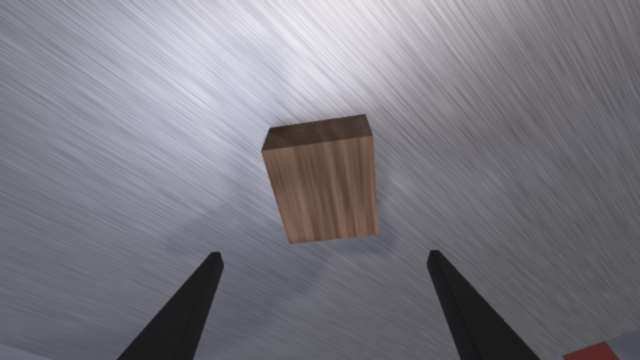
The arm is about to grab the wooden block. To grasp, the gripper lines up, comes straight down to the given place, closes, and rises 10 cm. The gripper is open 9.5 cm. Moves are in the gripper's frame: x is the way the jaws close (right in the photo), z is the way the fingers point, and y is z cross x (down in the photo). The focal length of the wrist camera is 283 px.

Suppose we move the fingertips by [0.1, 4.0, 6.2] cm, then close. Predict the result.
A finger catches its edge, and pushes it aside.

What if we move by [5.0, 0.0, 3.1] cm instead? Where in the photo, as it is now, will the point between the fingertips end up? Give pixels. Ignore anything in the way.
[415, 213]

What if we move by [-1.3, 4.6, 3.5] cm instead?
[305, 263]
